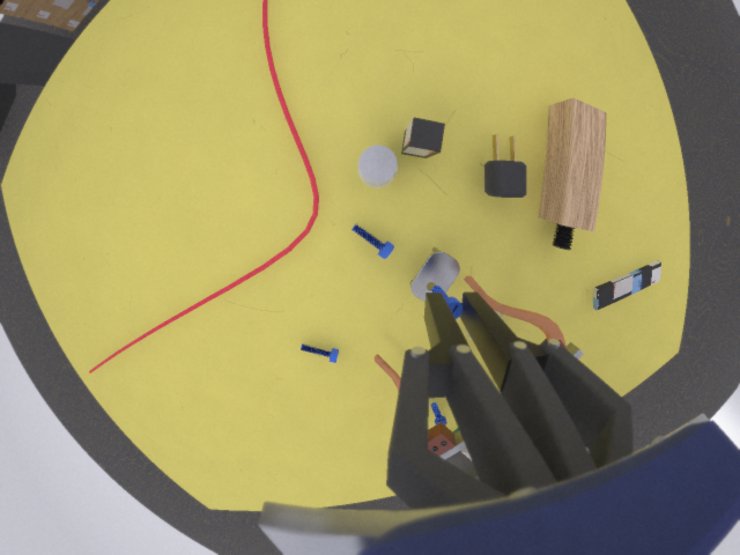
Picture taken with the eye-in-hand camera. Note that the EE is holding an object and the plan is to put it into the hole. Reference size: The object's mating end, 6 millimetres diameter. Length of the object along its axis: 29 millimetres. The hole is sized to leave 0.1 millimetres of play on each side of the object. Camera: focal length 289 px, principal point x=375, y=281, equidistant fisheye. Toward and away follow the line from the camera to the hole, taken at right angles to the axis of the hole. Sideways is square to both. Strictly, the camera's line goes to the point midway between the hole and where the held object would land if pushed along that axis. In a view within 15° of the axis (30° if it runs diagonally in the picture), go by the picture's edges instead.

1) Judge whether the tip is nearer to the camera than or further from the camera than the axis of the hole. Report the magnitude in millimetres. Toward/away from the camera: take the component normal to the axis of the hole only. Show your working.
Tip at x=436, y=289, hole at x=431, y=286
Gap along the axis ≈ 17.3 mm
Pushed straight in, it lands at x=431, y=280
Its miss has a component of 5.5 px nearer to the camera
Scale that way ≈ 1.4 px/mm
Offset = 5.5 / 1.4 = 3.9 mm
Final answer: nearer, 3.9 mm
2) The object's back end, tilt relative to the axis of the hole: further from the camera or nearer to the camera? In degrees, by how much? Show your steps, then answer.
If it were straight, the object would be seen about 25° from end-on
It's seen about 28° from end-on
Its back end leans 28 - 25 = 3° further from the camera, so its tip points nearer to the camera
Final answer: further, 3°
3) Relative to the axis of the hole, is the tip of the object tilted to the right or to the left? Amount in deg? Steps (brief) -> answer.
Tip at x=436, y=289
20 mm back along its center line: x=447, y=303
If it were straight, that would be at x=443, y=303
The difference has a component of 3.3 px to the right
At about 1.85 px/mm, that's 3.3 / 1.85 = 1.8 mm
Its back end leans asin(1.8 / 20) = 5° that way, so its tip points to the left
Final answer: left, 5°
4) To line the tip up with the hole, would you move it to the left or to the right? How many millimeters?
left, 2.1 mm
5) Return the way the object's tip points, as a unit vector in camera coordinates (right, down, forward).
[-0.10, -0.34, 0.93]
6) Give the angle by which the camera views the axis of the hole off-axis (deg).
24°
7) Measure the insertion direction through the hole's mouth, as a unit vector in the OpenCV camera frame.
[0.00, -0.34, 0.94]
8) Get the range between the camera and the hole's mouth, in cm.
19.2 cm
